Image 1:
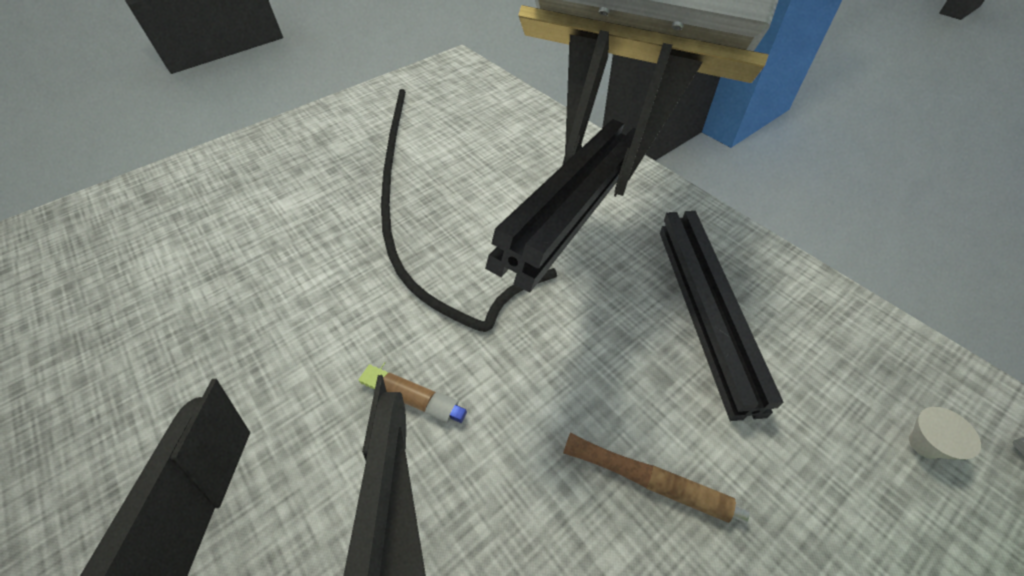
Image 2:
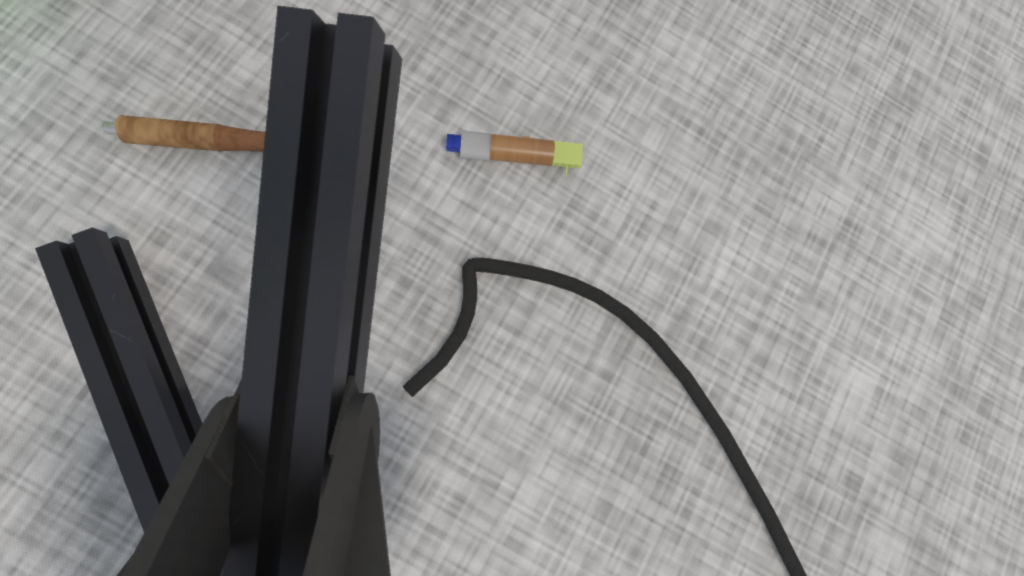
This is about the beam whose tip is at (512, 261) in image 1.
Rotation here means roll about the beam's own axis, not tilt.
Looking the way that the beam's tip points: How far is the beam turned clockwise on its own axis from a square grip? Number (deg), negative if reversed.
-7

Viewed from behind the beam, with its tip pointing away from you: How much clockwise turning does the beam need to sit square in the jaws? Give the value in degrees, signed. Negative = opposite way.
7
